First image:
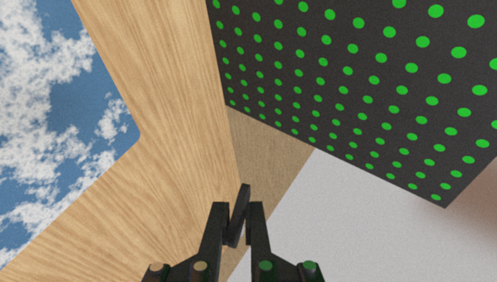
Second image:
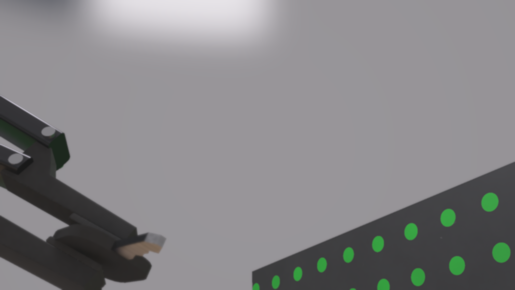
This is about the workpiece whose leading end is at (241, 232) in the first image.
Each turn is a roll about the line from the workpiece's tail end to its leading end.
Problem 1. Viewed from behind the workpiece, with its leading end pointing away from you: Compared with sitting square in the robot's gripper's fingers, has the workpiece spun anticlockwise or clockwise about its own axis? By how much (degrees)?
Clockwise, 15.6°
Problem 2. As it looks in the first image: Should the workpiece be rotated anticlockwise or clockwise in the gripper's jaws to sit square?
Anticlockwise
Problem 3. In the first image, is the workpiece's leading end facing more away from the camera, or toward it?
Away
